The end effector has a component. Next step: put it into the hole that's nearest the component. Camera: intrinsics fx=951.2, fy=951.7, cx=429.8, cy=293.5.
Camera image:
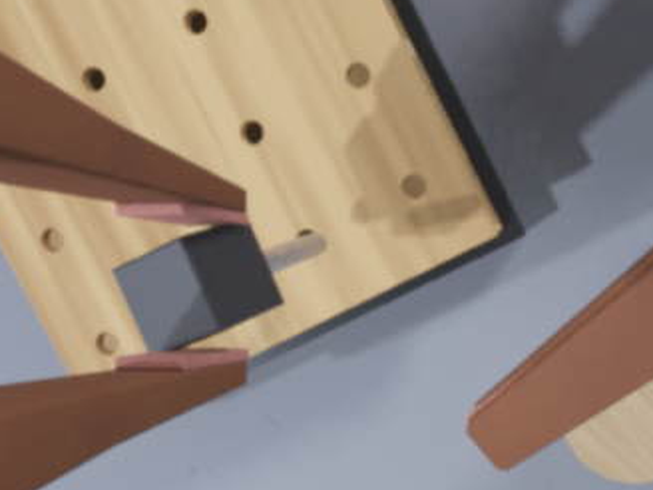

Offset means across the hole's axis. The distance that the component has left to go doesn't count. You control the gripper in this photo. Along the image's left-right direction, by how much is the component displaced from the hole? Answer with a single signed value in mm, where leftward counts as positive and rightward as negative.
-5 mm
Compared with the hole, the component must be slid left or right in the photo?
Left
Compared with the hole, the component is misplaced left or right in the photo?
Right
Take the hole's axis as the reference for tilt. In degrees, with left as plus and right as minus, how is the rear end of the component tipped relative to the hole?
+17.0°
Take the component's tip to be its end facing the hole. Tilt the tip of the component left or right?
Left
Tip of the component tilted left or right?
Right
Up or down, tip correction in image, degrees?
Down 6.6°
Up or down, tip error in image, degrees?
Up 6.6°
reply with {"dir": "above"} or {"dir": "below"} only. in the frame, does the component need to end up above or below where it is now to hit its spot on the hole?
{"dir": "below"}
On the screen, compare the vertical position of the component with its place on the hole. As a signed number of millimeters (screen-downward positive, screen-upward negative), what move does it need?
+1 mm
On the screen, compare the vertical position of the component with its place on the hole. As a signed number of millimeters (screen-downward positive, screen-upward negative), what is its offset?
-1 mm
